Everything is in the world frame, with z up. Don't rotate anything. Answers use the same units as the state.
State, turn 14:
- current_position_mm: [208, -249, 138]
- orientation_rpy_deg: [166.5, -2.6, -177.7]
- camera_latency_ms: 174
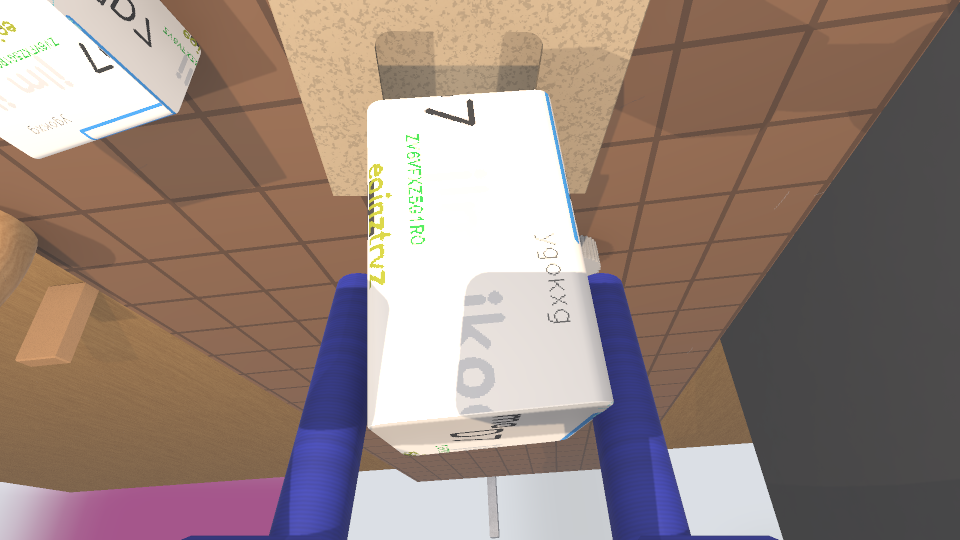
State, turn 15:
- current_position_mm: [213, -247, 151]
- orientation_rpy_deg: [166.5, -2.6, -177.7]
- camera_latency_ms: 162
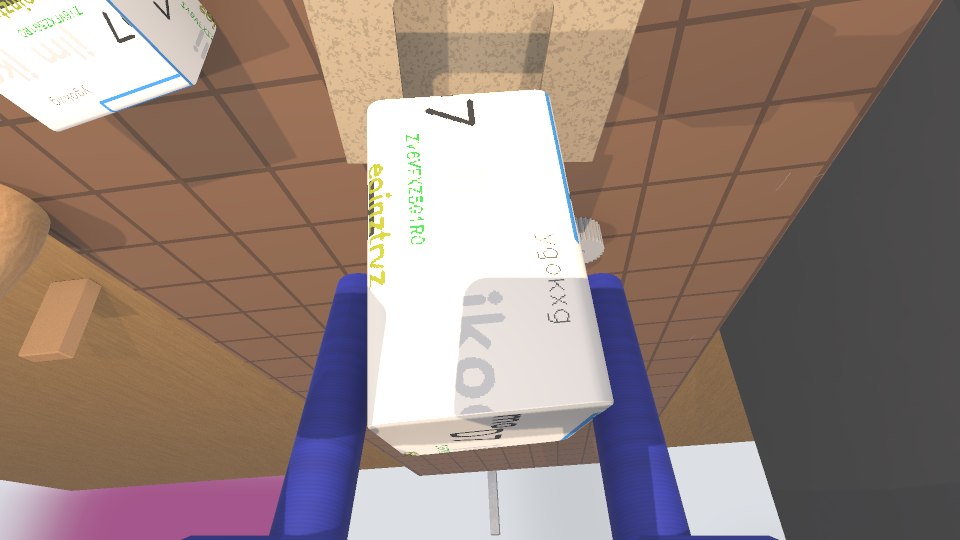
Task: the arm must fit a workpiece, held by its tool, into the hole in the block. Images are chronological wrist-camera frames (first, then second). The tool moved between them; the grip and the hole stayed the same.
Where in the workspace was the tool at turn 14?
[208, -249, 138]
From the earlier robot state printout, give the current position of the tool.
[213, -247, 151]
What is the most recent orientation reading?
[166.5, -2.6, -177.7]
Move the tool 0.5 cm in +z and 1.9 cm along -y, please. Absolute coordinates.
[213, -266, 156]
